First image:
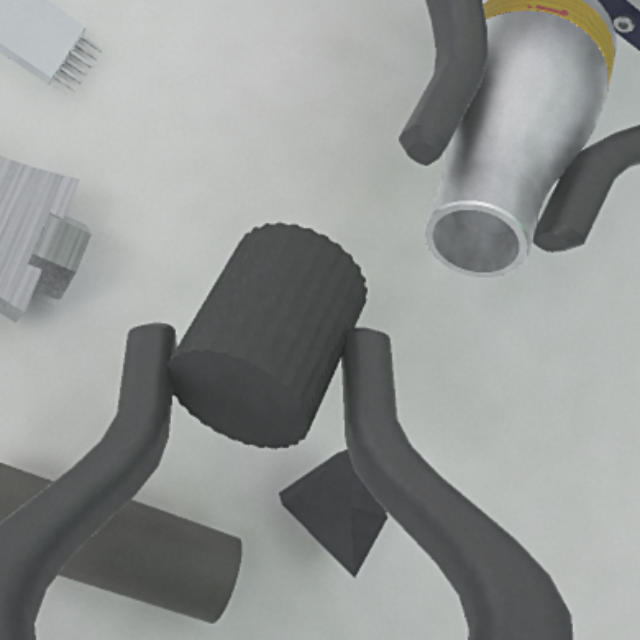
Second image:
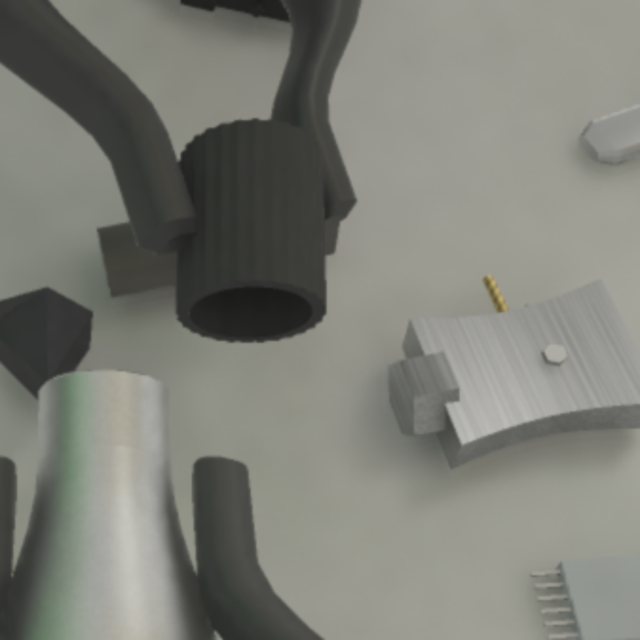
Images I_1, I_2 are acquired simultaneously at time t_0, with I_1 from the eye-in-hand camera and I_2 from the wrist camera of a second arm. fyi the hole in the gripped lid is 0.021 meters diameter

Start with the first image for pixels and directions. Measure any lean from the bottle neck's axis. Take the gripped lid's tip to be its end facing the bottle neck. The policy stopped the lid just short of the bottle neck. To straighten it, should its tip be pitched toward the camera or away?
Its tip should be pitched toward the camera.
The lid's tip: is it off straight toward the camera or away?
Away, by 1.7°.
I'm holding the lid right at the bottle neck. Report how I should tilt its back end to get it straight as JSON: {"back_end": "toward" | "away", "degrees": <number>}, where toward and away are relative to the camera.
{"back_end": "away", "degrees": 1.7}
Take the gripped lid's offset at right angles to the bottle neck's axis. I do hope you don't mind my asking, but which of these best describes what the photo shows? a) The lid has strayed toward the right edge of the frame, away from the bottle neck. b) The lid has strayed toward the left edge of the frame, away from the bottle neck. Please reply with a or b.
b
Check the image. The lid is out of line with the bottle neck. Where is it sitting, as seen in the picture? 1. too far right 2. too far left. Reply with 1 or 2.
2
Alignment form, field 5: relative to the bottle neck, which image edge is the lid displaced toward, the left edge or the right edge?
Left edge
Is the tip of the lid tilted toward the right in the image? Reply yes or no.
yes
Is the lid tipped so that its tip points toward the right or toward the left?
Its tip points toward the right.
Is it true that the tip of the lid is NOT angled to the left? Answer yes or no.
yes
